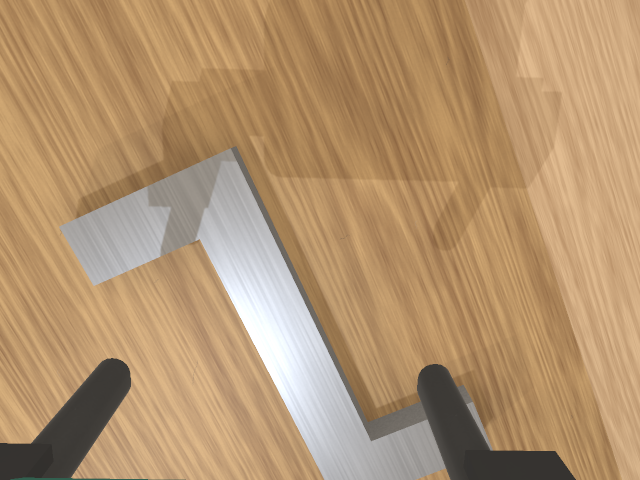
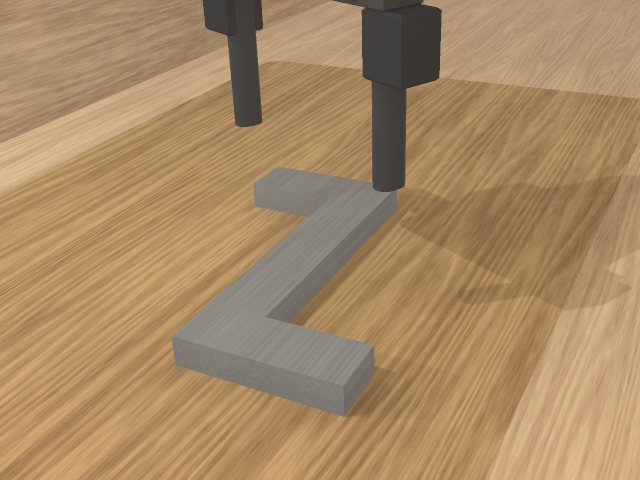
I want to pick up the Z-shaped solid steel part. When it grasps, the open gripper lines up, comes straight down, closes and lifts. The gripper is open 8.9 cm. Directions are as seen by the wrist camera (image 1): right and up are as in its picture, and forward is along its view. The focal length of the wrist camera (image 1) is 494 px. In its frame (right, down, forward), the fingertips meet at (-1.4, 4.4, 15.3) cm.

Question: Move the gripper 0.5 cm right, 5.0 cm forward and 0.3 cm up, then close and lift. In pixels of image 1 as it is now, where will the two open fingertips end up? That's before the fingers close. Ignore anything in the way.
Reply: (189, 336) and (405, 340)

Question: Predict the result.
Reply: It slips out of the fingers as they lift.
